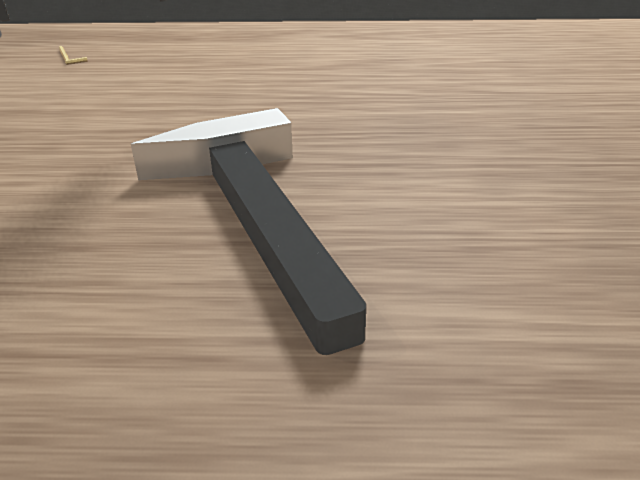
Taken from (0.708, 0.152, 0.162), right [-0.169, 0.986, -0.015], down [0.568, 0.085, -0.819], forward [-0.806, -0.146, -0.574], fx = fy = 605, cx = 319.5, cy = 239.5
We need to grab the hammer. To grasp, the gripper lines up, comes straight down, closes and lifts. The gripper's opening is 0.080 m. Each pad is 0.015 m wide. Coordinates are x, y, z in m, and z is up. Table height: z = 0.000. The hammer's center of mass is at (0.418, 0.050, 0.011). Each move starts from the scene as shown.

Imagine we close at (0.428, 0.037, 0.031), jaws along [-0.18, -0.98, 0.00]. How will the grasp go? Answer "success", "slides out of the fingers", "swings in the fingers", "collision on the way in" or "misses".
misses

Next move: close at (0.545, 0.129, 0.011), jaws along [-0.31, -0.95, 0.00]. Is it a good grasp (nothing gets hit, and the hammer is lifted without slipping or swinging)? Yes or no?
No
